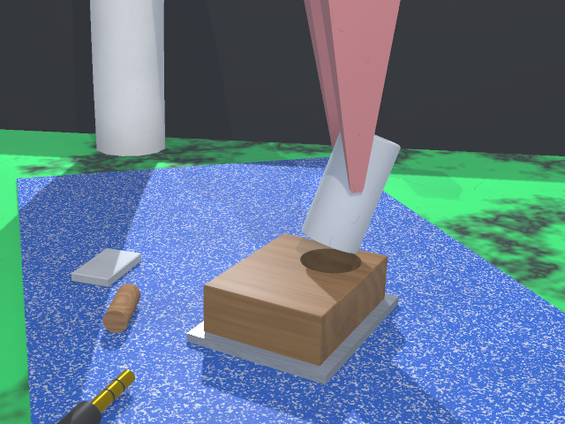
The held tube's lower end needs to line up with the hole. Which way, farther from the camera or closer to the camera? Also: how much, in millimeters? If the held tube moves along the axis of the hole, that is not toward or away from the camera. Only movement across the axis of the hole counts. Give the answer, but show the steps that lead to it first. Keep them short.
Tip at (329, 240), hole at (330, 260)
Gap along the axis ≈ 8.8 mm
Pushed straight in, it lands at (328, 256)
Its miss has a component of 3.6 px farther from the camera
Scale that way ≈ 0.78 px/mm
Offset = 3.6 / 0.78 = 4.6 mm
Answer: closer, 4.6 mm

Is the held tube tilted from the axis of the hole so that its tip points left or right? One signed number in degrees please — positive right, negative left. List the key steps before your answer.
Tip at (329, 240)
20 mm back along its center line: (344, 204)
If it were straight, that would be at (331, 203)
The difference has a component of 12.8 px right
At about 2.01 px/mm, that's 12.8 / 2.01 = 6.4 mm
Its top leans asin(6.4 / 20) = 19° that way, so its tip points left
Answer: -19

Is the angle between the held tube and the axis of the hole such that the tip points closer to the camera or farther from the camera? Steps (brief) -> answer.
If it were straight, the held tube would be seen about 68° from end-on
It's seen about 80° from end-on
Its top leans 80 - 68 = 12° farther from the camera, so its tip points closer to the camera
Answer: closer
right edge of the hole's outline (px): (361, 262)
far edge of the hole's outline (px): (331, 248)
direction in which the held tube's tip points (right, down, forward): [-0.36, 0.92, 0.17]
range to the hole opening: 38.0 cm
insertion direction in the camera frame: [-0.03, 0.94, 0.34]
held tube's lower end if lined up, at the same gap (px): (331, 244)
